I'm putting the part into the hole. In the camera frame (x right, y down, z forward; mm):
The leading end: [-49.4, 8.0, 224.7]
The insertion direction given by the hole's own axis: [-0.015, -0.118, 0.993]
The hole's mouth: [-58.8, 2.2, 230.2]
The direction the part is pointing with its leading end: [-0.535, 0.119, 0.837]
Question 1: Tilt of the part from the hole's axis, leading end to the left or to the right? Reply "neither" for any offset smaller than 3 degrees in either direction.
Left
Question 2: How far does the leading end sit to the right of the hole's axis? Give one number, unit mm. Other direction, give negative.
9.2
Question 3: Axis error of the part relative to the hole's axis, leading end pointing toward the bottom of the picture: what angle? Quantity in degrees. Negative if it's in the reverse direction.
12
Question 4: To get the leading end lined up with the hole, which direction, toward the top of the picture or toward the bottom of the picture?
Up
